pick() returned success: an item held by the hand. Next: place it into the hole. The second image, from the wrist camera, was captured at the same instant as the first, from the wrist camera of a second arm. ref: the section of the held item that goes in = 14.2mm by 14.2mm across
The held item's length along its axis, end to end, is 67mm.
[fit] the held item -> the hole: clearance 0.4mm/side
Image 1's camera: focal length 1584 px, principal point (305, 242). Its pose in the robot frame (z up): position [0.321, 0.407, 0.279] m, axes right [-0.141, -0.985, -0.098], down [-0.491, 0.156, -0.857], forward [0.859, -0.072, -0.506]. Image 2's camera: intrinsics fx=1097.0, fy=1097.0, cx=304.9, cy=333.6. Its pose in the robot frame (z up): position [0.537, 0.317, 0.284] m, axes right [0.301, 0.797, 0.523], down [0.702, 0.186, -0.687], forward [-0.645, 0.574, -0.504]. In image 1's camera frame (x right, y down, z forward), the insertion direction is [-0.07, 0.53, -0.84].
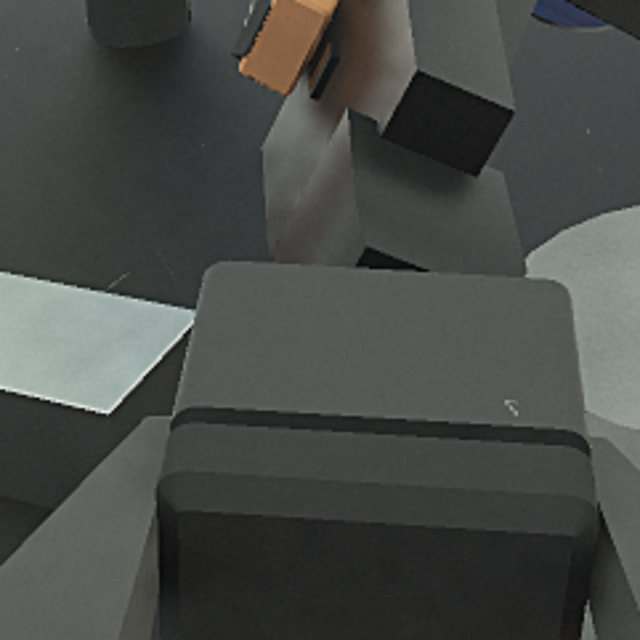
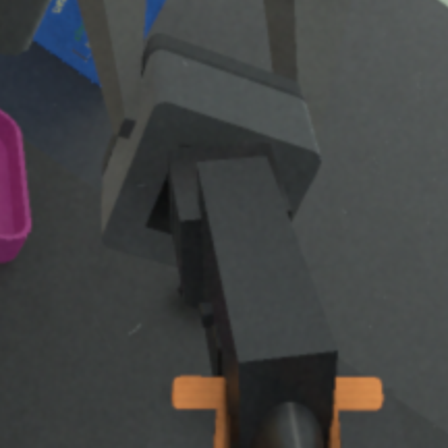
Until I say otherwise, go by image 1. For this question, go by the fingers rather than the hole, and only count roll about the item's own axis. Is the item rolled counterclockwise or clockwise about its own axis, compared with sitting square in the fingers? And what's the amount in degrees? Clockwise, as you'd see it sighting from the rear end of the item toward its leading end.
1° clockwise
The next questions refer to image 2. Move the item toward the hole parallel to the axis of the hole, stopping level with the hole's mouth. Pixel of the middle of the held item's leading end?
(215, 167)
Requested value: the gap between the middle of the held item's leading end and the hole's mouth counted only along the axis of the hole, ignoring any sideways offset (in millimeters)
3.0
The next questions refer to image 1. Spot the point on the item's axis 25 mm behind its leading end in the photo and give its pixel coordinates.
(383, 172)
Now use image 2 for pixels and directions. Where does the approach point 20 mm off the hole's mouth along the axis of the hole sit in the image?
(220, 281)
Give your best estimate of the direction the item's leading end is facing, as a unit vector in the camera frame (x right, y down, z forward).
[-0.20, -0.67, 0.72]
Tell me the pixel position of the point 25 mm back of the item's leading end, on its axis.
(244, 291)
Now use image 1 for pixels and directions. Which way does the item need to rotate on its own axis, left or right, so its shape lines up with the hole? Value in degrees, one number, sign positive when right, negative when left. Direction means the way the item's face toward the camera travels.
-23
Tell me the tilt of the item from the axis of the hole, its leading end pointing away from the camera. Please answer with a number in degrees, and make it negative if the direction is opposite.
-1
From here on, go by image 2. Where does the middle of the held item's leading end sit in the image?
(217, 178)
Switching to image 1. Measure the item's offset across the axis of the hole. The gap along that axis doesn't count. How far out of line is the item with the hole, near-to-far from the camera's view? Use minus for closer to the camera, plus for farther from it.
-5.4 mm
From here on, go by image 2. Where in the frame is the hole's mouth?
(210, 200)
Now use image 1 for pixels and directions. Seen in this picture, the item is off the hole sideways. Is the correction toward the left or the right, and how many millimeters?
Toward the left, 1.4 mm
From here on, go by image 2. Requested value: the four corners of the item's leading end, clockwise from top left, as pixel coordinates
(175, 148), (256, 141), (256, 207), (179, 214)
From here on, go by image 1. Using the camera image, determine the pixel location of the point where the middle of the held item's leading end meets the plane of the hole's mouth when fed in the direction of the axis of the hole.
(401, 358)
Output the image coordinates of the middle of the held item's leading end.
(401, 333)
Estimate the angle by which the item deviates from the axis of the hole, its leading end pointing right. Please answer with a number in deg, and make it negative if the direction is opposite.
5
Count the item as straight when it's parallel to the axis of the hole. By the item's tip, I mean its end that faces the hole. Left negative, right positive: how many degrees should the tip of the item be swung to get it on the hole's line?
-5°
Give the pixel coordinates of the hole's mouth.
(378, 416)
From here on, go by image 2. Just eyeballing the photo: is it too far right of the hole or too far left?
It's too far right.
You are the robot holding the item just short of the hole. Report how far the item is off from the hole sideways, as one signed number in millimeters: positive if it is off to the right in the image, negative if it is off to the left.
+1.4 mm
